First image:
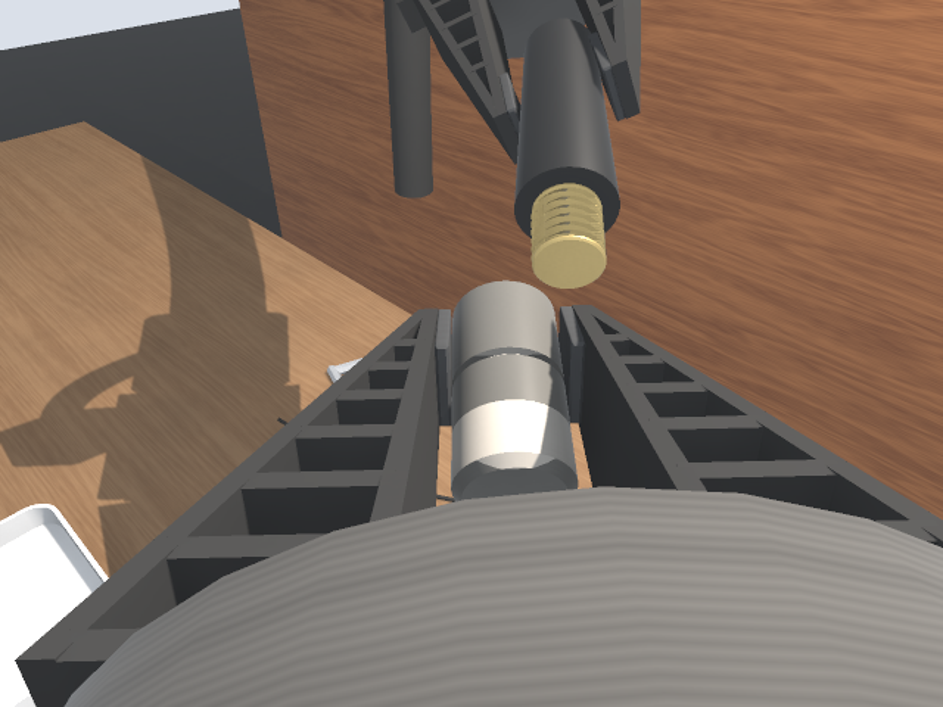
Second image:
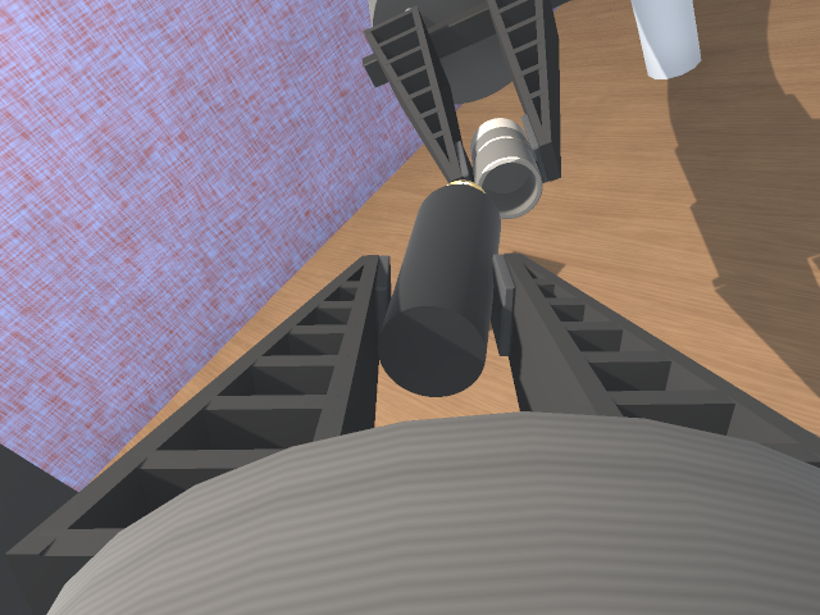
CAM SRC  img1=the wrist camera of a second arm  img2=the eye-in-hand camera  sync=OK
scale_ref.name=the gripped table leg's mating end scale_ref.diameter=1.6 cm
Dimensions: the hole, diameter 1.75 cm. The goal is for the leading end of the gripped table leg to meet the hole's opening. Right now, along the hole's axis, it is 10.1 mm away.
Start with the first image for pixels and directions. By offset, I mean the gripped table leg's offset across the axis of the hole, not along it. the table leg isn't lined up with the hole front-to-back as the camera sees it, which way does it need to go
back, away from the camera

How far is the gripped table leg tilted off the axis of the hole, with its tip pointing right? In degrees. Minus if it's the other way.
-5

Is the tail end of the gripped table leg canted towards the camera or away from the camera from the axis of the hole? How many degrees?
6° towards
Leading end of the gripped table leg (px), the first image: (569, 265)
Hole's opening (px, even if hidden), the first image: (503, 318)
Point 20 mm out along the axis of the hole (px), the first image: (499, 256)
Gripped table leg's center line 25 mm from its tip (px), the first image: (565, 186)
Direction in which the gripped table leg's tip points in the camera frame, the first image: [-0.05, 0.81, -0.59]
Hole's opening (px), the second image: (509, 189)
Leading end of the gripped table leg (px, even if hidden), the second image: (462, 204)
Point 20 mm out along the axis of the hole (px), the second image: (516, 217)
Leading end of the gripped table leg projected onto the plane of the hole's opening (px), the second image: (461, 191)
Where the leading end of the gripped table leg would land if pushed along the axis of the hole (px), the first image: (574, 297)
